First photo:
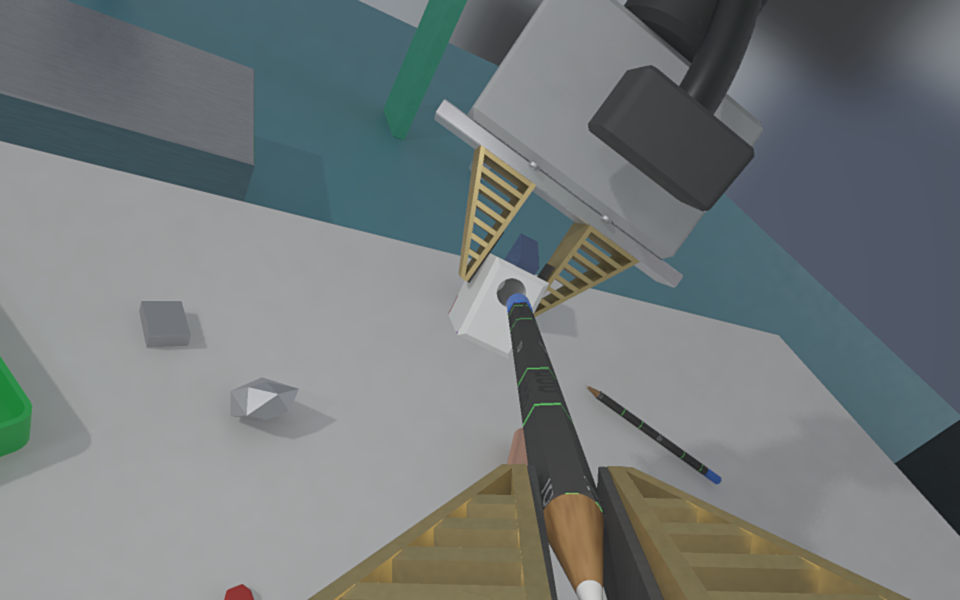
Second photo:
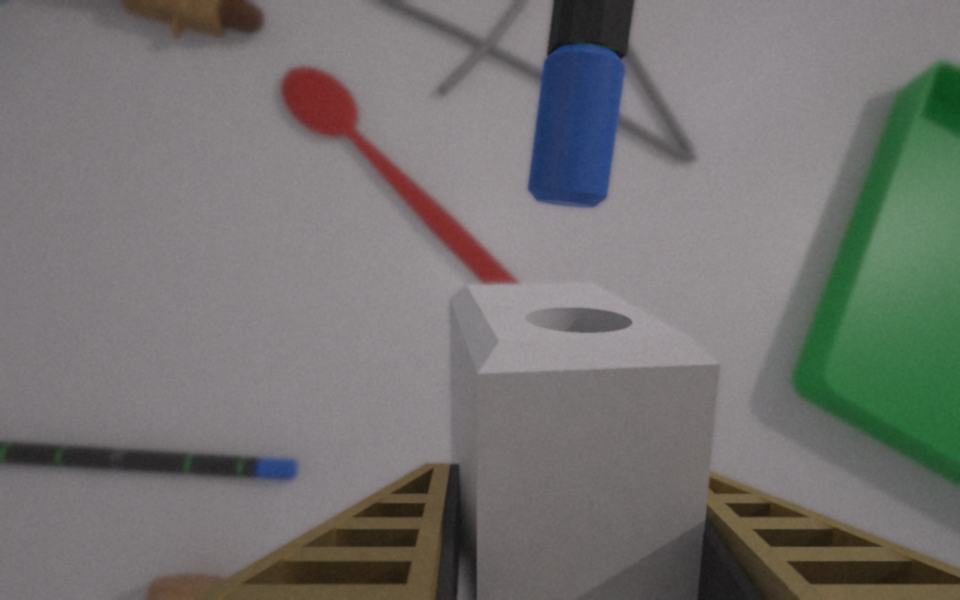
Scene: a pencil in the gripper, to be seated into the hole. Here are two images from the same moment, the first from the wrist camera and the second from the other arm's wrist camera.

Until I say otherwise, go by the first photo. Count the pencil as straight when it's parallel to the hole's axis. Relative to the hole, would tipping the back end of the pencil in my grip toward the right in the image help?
Yes

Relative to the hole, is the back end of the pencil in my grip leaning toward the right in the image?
No

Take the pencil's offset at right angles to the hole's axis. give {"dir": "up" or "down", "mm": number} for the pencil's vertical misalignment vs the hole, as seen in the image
{"dir": "down", "mm": 2.2}
